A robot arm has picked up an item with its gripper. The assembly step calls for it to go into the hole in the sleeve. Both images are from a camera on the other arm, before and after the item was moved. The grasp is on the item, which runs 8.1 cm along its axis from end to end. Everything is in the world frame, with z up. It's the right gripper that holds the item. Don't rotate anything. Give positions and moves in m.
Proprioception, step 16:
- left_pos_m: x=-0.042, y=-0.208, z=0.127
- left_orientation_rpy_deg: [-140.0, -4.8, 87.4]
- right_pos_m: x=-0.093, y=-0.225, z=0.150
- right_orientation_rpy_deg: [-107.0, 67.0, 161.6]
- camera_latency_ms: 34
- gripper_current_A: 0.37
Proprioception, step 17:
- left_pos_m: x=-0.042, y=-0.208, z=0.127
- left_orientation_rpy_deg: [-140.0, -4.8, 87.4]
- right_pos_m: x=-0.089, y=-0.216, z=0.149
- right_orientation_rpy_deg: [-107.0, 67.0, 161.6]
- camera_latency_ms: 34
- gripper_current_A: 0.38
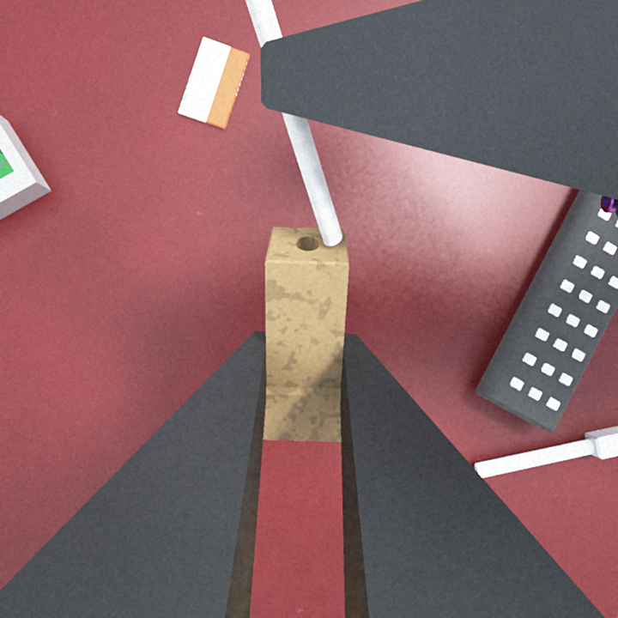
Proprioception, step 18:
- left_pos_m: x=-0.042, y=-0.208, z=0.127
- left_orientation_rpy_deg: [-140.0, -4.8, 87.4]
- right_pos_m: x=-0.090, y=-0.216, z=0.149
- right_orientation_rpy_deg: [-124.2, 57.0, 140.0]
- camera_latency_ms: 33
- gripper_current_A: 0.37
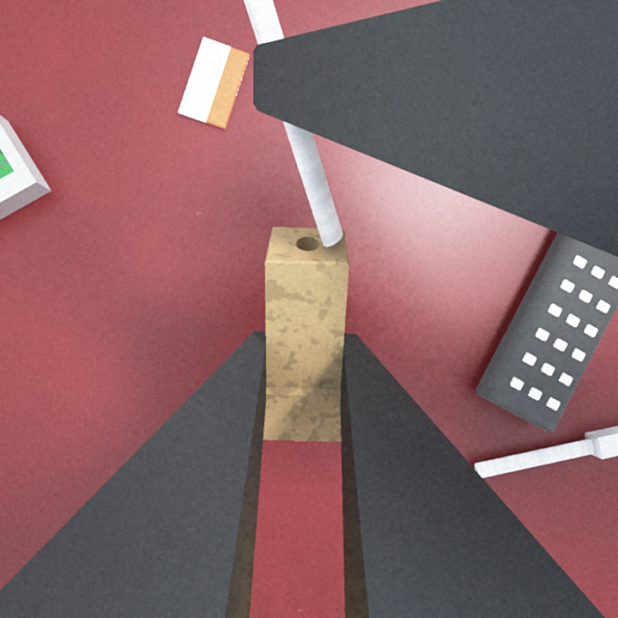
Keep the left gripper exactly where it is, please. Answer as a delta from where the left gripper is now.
x=0.000, y=0.000, z=0.000

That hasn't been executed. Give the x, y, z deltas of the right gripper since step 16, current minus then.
x=0.003, y=0.009, z=-0.001
